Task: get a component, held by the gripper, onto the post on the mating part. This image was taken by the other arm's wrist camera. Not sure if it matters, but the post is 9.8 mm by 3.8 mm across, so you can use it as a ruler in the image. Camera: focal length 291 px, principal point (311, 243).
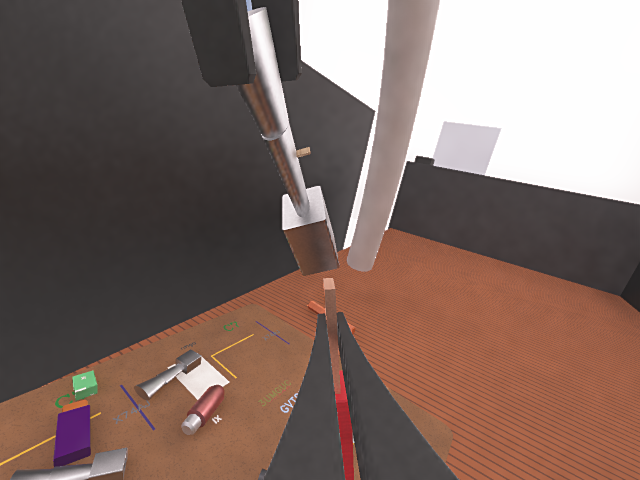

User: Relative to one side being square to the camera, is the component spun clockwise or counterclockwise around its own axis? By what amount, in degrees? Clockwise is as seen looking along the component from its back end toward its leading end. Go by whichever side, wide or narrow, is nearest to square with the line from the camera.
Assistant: 8.3° clockwise

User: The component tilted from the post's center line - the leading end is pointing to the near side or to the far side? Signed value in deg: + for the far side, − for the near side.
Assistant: 25.9

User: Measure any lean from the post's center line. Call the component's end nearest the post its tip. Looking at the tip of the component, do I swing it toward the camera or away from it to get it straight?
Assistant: Toward

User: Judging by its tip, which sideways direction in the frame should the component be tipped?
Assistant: Left

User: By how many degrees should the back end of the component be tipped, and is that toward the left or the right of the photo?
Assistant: 10.6°, toward the right.

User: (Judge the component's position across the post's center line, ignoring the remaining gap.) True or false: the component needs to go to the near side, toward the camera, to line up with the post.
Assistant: True

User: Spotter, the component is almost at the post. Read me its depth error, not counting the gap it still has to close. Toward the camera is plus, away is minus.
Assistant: -5.6 mm

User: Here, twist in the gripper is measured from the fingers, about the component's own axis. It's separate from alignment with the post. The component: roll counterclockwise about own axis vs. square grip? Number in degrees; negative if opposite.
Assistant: 19.6

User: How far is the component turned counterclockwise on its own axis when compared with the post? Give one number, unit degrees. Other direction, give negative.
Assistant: -1.1
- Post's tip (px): (328, 283)
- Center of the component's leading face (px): (318, 253)
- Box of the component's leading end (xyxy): [300, 232, 340, 277]
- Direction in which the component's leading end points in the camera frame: [0.25, 0.71, 0.66]
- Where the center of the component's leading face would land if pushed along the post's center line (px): (320, 277)
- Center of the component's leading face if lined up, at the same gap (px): (327, 257)
